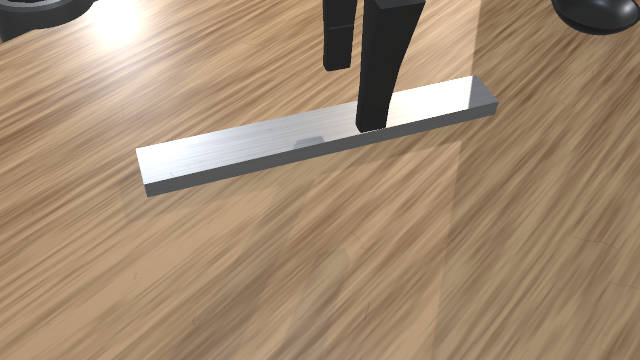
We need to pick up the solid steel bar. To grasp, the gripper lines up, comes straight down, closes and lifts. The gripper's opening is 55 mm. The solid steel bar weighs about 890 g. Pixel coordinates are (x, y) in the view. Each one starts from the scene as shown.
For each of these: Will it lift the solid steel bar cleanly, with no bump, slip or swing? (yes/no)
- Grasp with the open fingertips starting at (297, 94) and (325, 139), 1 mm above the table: no
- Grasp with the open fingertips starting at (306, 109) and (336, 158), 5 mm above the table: yes
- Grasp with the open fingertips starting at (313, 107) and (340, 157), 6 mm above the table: yes
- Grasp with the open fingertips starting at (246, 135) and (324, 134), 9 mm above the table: no
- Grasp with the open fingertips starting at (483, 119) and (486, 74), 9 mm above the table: no
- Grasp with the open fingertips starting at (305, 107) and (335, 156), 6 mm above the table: yes
